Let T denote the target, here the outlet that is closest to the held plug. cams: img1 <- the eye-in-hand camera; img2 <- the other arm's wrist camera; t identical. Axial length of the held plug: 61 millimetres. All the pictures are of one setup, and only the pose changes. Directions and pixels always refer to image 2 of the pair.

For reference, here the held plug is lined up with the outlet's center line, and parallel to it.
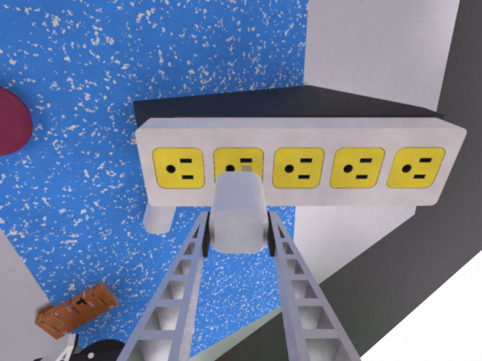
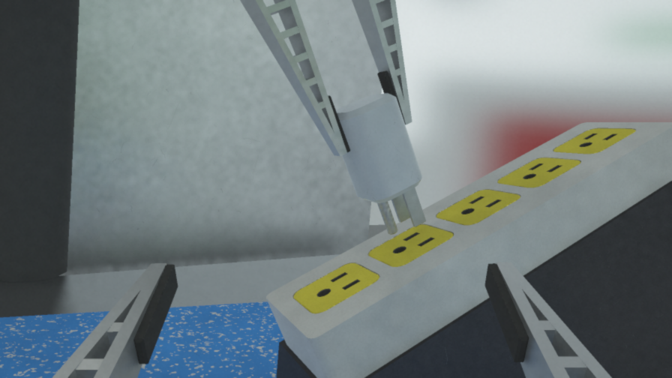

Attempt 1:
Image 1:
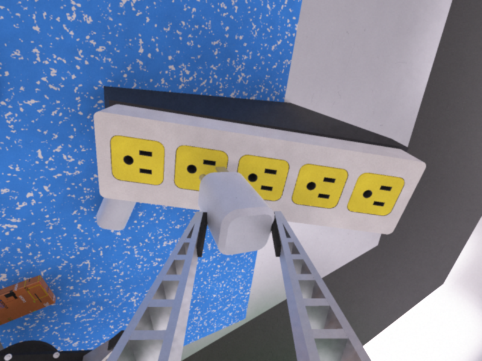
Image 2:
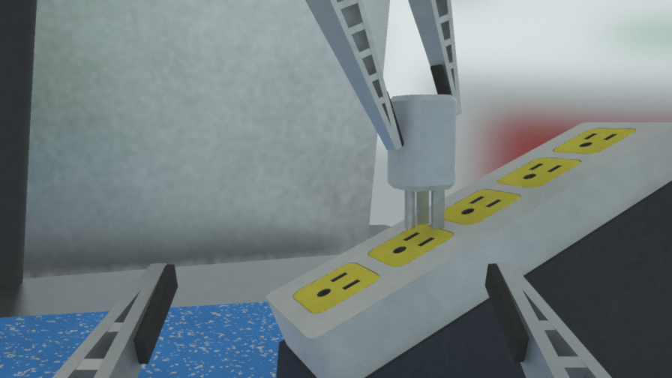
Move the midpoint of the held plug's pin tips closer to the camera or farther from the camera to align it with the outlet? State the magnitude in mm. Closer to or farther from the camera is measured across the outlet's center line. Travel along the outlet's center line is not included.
2.5 mm closer

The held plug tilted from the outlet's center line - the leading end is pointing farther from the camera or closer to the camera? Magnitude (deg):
10° closer

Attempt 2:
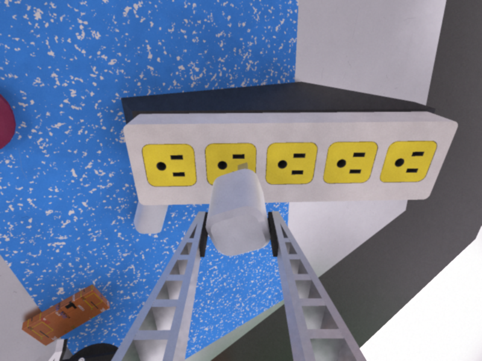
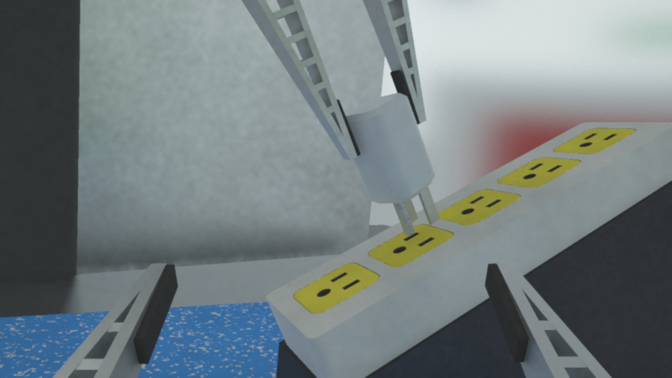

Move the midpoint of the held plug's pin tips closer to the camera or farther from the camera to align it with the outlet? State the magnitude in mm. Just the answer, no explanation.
1.3 mm farther

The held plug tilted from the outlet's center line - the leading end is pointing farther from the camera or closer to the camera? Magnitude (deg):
1° farther

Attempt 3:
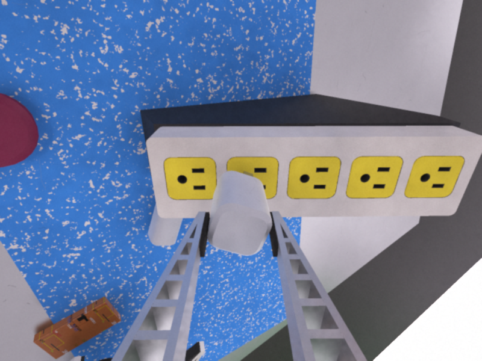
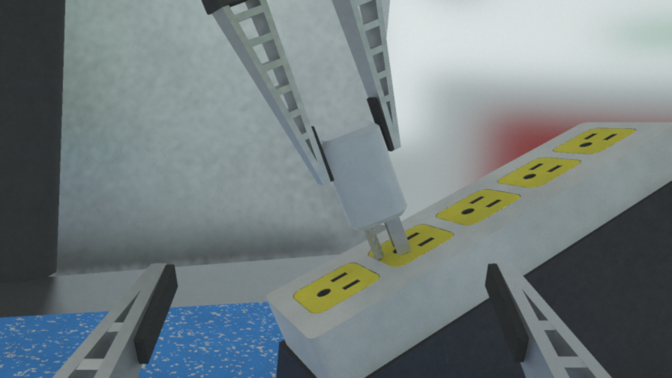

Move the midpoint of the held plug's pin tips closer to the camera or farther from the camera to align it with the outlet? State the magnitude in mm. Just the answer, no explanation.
4.0 mm farther

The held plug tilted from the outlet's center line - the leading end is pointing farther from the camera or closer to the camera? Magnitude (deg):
2° closer

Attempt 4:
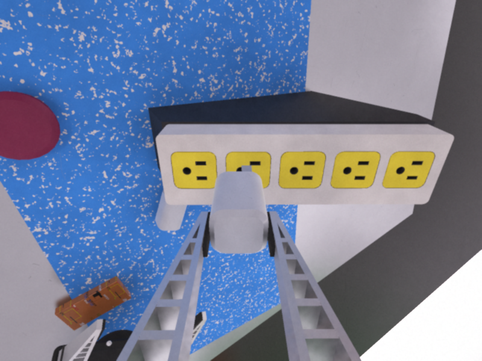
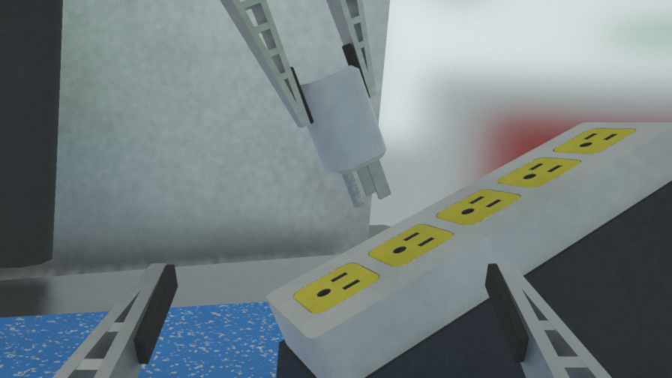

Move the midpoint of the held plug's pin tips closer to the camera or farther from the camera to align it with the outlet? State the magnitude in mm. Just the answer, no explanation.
5.6 mm closer

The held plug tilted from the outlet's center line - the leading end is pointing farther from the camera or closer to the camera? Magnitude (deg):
0°
